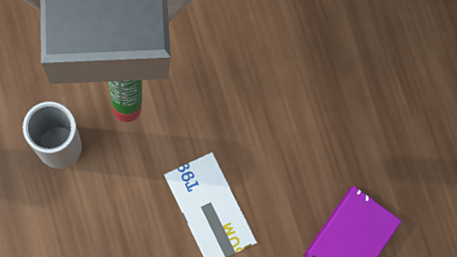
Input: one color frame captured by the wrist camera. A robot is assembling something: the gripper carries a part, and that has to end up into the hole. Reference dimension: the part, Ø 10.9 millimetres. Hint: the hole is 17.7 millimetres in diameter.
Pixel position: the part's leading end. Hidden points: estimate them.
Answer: [127, 108]
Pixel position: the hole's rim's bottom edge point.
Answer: [48, 148]
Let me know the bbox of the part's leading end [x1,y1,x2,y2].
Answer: [115, 97, 139, 120]
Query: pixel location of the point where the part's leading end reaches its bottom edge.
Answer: [127, 120]
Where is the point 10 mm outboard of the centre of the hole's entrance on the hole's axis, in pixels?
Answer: [46, 121]
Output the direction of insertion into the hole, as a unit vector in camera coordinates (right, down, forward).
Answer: [-0.04, 0.12, 0.99]
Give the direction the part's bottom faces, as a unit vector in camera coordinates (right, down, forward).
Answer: [0.01, 0.19, 0.98]
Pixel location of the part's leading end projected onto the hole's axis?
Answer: [42, 114]
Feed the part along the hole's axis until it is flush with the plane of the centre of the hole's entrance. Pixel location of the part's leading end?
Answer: [125, 121]
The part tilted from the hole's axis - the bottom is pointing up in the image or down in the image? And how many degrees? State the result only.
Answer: down, 4°
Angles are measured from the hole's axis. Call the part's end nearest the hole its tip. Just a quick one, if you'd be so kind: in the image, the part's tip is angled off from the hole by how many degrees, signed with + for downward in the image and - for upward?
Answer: +4°
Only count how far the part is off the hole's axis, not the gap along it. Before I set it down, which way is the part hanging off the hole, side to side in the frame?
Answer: Right
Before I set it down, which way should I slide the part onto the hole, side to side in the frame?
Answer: Left
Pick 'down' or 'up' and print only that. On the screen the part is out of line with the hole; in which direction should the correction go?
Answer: down
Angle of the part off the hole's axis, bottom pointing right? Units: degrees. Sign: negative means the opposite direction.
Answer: 3
